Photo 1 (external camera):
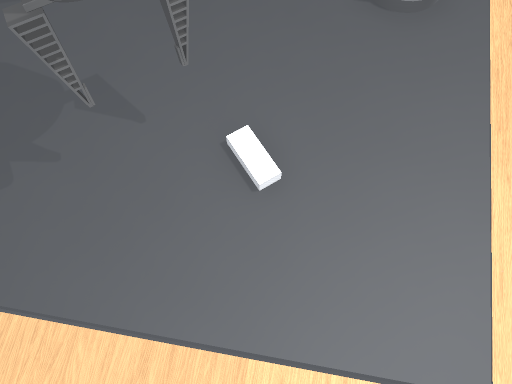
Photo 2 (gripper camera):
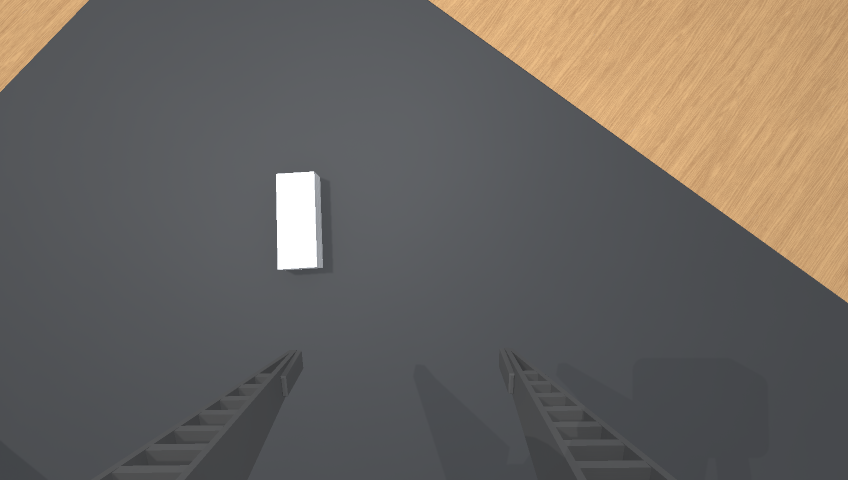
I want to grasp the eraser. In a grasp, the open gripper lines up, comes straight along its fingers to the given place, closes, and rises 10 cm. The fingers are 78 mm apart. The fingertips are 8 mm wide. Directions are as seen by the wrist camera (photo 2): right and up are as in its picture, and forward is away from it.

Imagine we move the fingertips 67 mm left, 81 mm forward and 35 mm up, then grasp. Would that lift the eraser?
Yes.

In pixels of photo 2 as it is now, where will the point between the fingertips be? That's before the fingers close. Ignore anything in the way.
(300, 258)

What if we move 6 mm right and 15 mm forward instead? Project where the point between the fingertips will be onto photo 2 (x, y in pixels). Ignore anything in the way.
(415, 347)

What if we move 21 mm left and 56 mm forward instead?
(369, 325)

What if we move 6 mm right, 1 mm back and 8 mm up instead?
(415, 338)

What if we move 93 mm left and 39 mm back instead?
(73, 401)

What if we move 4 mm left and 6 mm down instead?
(389, 374)

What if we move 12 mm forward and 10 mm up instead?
(402, 325)

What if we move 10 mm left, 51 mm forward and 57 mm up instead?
(387, 220)

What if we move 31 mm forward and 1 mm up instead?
(404, 335)
